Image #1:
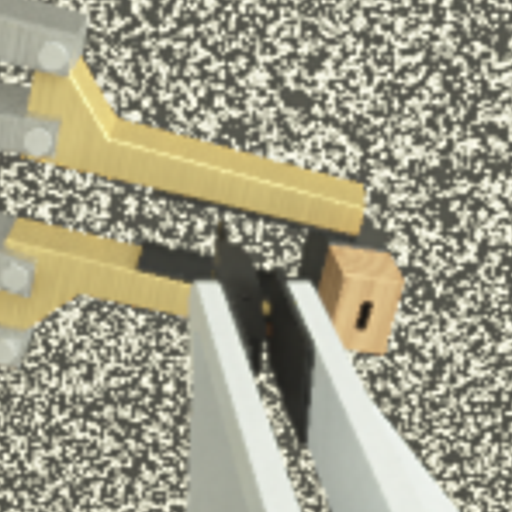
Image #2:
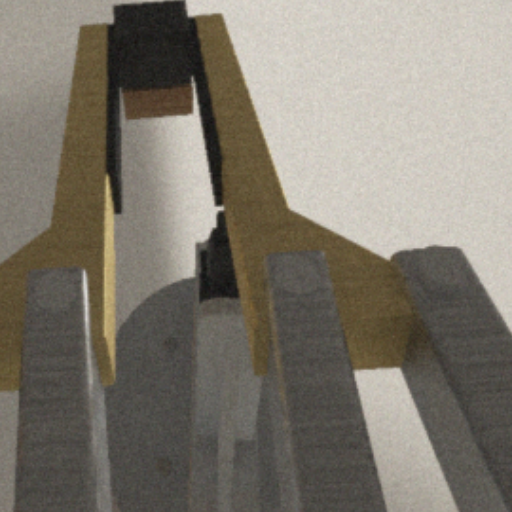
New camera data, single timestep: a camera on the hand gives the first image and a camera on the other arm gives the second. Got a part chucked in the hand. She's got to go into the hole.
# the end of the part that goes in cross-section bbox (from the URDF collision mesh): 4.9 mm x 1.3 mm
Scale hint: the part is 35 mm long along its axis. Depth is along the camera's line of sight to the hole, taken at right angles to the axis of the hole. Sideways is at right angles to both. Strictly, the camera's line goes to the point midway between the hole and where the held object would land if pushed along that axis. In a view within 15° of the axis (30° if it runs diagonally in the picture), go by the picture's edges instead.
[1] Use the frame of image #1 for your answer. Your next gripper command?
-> Roll the part 3.1° clockwise, as seen from its tail end. Shift the part 15.8 mm to the right and 21.7 mm further from the camera. Then guide it straight in.

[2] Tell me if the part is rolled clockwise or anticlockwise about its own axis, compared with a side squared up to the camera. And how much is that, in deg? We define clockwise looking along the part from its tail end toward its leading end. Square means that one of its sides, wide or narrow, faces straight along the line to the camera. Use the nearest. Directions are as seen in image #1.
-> Can't tell exactly from this view: probably between 23.0° clockwise and 7.0° anticlockwise. A closer look or another angle would help.

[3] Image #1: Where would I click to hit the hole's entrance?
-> (364, 315)

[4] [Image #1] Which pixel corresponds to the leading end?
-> (220, 233)

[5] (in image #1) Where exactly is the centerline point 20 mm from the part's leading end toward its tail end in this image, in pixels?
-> (235, 299)

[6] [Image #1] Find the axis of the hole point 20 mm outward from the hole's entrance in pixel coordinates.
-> (397, 389)

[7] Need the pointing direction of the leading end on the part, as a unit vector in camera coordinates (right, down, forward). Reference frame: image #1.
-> [0.08, -0.33, 0.94]

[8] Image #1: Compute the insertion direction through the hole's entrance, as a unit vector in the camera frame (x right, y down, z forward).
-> [0.04, -0.34, 0.94]

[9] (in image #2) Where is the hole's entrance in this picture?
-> (158, 98)

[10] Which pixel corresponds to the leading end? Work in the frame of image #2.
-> (230, 213)

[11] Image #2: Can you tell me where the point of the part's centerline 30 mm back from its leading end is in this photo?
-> (228, 288)

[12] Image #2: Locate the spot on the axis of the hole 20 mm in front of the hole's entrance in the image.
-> (163, 151)

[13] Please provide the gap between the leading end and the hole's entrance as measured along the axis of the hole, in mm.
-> 0.2 mm

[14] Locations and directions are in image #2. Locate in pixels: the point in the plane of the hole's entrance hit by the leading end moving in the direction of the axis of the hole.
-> (230, 212)

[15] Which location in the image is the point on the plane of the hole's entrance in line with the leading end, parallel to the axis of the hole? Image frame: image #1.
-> (220, 232)

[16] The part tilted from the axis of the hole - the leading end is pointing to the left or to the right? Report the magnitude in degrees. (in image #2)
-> left, 0.2°
